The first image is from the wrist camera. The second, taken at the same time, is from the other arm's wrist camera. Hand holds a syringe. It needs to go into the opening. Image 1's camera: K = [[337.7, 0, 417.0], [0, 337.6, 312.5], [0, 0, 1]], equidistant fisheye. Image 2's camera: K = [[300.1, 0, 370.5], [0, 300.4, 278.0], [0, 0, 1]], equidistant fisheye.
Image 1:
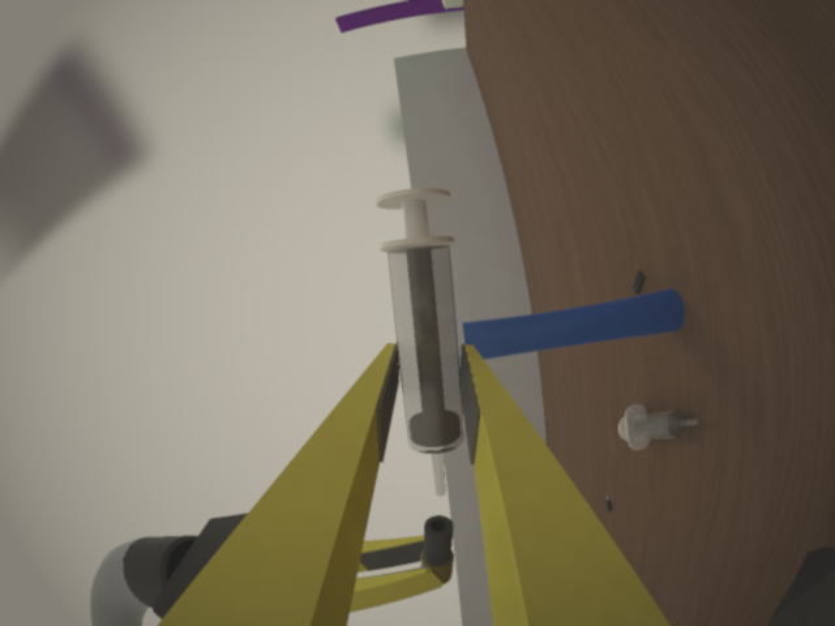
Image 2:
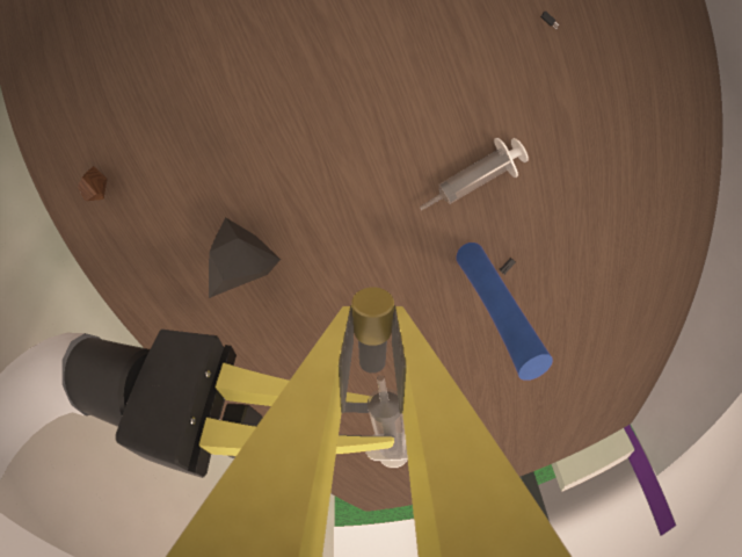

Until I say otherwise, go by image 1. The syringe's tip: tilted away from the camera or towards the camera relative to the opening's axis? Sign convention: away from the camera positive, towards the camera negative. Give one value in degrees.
-7

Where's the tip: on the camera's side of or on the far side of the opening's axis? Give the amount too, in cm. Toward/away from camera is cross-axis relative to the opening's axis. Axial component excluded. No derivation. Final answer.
Far side, 0.40 cm

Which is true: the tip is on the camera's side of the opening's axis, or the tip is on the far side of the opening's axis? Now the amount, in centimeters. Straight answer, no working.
Far side, 0.40 cm
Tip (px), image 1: (440, 493)
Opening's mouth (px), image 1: (438, 525)
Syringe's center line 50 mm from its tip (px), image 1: (429, 370)
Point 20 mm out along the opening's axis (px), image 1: (440, 491)
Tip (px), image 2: (380, 378)
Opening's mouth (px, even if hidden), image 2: (372, 362)
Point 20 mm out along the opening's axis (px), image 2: (372, 383)
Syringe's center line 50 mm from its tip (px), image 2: (388, 423)
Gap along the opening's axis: 1.50 cm
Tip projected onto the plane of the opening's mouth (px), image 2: (381, 361)
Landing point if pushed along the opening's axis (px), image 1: (439, 518)
